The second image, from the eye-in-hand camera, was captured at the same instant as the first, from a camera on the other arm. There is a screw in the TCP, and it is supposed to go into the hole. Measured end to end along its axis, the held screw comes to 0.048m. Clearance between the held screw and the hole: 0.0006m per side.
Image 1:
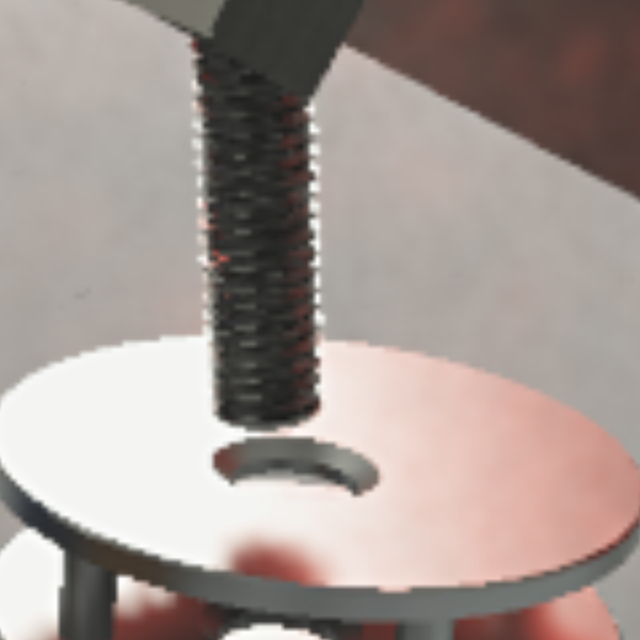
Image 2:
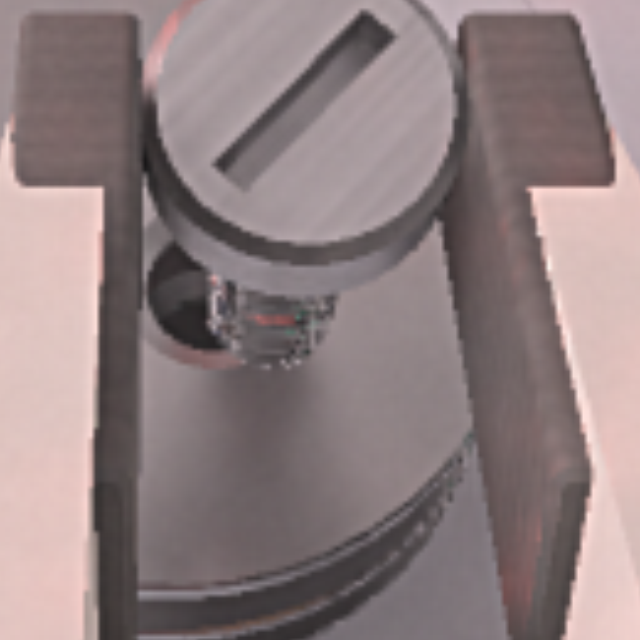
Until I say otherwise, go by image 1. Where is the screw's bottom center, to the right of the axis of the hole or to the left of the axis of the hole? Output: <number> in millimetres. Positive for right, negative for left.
-3.0

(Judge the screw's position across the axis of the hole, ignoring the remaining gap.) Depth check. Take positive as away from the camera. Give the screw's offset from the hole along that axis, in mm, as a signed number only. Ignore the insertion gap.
-6.1

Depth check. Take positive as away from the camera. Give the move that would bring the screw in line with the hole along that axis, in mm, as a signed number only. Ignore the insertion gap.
+6.1

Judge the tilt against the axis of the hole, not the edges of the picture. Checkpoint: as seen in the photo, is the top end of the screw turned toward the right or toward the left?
left

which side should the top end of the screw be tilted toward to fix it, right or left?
right

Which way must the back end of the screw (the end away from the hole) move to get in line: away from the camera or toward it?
Away from the camera

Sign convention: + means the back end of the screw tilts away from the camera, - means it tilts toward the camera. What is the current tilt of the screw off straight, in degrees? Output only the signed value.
-3
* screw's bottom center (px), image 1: (266, 409)
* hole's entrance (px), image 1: (295, 467)
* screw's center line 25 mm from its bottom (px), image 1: (255, 121)
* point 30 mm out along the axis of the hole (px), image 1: (327, 131)
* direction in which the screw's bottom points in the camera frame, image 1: [0.00, 0.83, 0.56]
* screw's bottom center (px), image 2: (268, 309)
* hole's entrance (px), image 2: (212, 282)
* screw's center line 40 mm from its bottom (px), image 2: (297, 146)
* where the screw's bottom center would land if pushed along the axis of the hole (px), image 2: (264, 343)
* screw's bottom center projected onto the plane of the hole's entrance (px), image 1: (259, 491)
